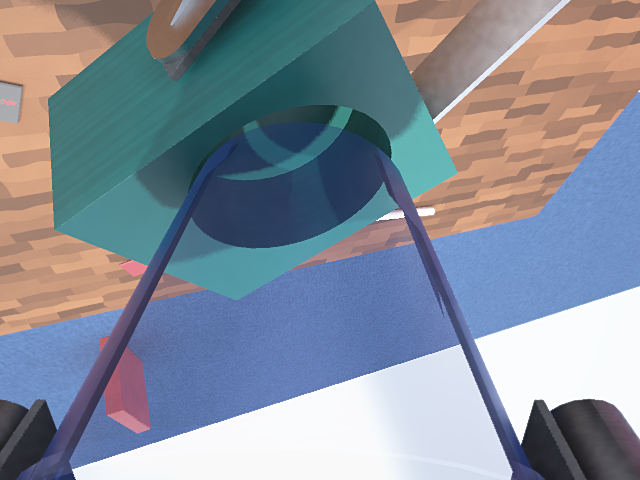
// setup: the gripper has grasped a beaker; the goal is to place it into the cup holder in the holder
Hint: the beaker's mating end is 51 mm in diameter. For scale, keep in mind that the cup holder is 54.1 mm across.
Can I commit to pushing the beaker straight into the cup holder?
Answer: No. Swing the beaker's back end 16° right and 15° away from the camera, pivoting on its leading end. Shift the beaker 3.8 mm away from the camera. Then guide it straight in.

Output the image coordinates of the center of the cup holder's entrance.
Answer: (294, 187)

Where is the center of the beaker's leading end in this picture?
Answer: (301, 213)

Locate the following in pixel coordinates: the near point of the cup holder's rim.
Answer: (266, 115)

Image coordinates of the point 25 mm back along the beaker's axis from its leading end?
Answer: (298, 297)

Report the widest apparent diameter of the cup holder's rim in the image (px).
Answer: 212

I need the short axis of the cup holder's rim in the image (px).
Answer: 130

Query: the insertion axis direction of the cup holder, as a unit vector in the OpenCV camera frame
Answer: [-0.31, -0.81, 0.50]

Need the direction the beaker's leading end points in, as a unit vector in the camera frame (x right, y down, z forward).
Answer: [0.00, -0.73, 0.69]

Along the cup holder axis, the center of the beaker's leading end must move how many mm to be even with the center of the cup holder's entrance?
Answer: 10.8 mm

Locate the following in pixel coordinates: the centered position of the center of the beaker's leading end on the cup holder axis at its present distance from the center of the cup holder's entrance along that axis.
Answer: (306, 220)

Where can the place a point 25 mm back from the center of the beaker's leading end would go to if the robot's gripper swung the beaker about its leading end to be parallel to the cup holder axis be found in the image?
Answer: (335, 304)

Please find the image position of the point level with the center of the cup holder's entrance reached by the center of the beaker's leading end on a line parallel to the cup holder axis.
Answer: (288, 180)
